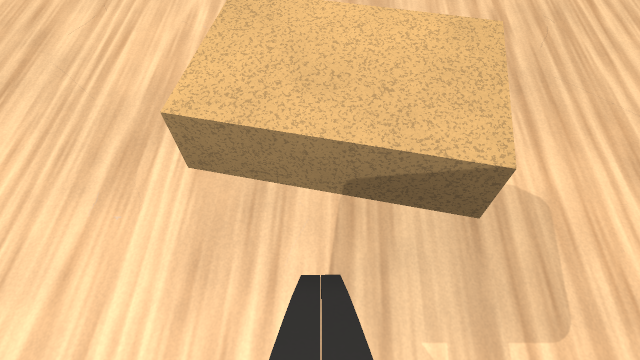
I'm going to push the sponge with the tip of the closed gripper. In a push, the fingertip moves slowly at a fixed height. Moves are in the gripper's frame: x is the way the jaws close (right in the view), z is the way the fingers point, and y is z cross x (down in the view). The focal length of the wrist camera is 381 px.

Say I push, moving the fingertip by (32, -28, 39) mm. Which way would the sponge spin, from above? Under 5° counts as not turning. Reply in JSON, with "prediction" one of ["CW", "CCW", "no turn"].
{"prediction": "CCW"}
